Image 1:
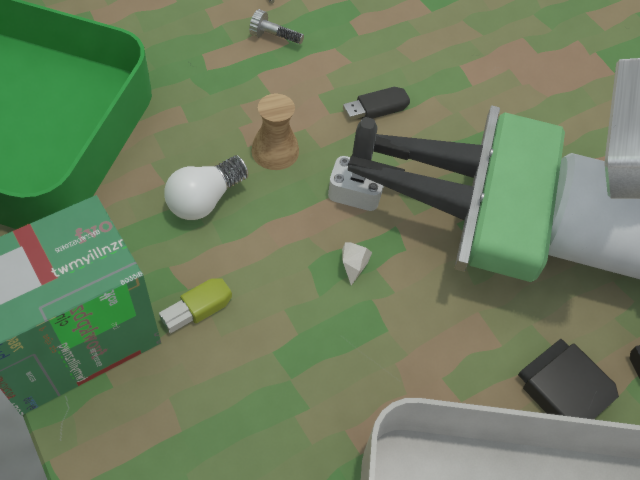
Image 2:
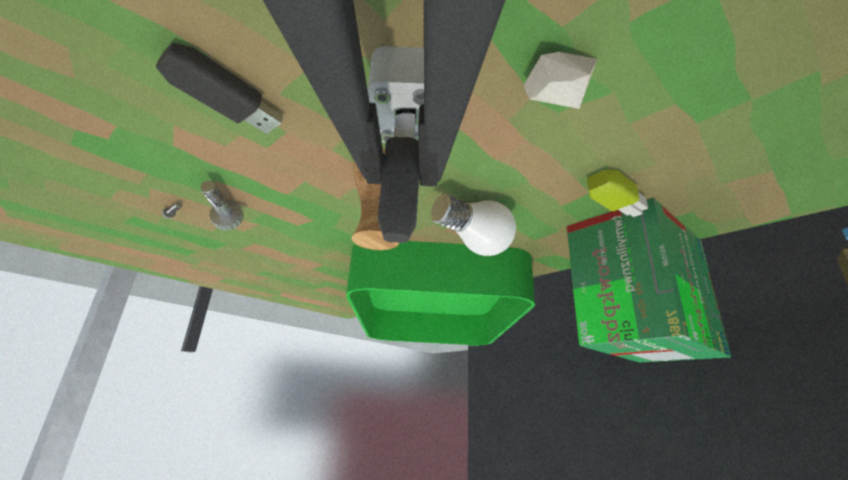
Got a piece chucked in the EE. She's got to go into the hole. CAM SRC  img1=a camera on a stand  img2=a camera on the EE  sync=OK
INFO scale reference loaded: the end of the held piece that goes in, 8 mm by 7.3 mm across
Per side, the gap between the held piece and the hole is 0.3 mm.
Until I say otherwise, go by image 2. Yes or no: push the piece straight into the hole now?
Yes. It's lined up and straight, so push it straight in.
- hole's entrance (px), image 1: (358, 176)
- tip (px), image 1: (358, 174)
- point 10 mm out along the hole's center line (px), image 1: (360, 166)
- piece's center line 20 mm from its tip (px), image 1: (362, 154)
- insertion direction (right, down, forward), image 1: [-0.05, 0.54, 0.84]
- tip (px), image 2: (405, 120)
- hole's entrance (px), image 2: (406, 116)
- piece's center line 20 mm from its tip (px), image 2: (401, 165)
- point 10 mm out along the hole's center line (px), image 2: (404, 137)
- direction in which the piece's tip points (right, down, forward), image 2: [0.05, -0.91, 0.40]
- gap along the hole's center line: 0.0021 m
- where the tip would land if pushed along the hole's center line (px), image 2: (406, 116)
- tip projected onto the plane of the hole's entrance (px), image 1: (358, 176)
